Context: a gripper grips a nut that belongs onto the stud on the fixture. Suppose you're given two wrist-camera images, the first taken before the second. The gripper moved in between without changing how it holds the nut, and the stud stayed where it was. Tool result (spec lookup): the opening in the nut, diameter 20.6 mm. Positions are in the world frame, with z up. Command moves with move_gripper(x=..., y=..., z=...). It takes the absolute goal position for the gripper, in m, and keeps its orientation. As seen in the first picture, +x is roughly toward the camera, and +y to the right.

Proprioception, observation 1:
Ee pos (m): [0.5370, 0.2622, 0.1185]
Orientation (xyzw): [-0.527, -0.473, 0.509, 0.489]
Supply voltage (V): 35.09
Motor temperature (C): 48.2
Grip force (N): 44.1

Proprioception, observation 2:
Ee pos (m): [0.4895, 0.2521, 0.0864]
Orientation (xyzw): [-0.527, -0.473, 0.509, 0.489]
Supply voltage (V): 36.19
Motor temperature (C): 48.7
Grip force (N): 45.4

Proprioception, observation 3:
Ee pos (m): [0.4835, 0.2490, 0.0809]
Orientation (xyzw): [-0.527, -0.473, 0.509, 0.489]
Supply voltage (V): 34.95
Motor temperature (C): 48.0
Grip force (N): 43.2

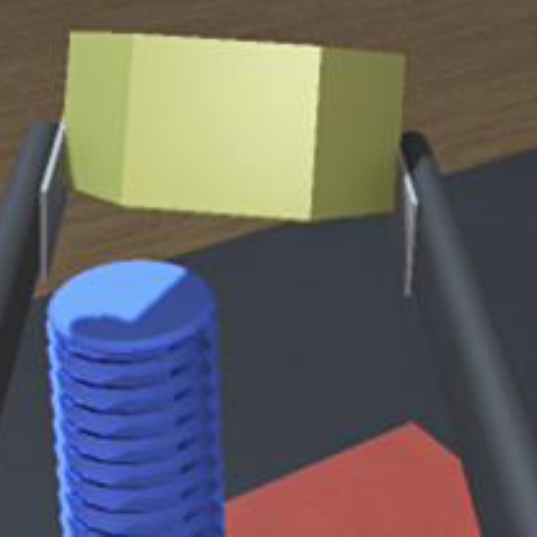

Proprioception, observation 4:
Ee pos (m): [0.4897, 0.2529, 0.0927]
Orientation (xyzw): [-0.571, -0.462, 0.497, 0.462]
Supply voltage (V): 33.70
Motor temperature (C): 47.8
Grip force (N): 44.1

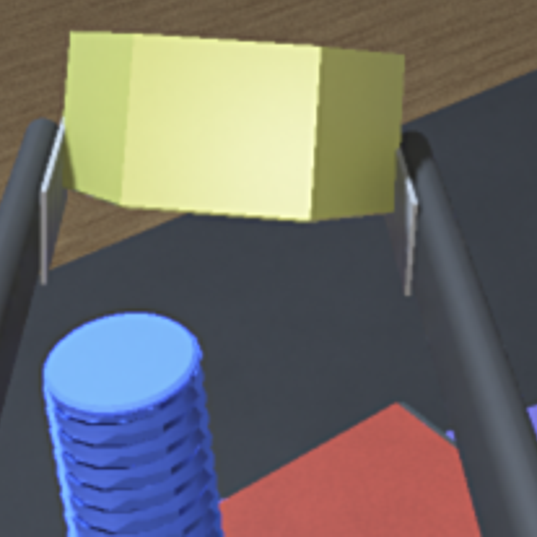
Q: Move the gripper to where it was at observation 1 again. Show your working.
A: Now at [0.4897, 0.2529, 0.0927]
Move by [0.0473, 0.0093, 0.0258]
x: 0.4897 + 0.0473 = 0.5370
y: 0.2529 + 0.0093 = 0.2622
z: 0.0927 + 0.0258 = 0.1185
Final answer: move_gripper(x=0.5370, y=0.2622, z=0.1185)
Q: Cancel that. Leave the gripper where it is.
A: move_gripper(x=0.4897, y=0.2529, z=0.0927)
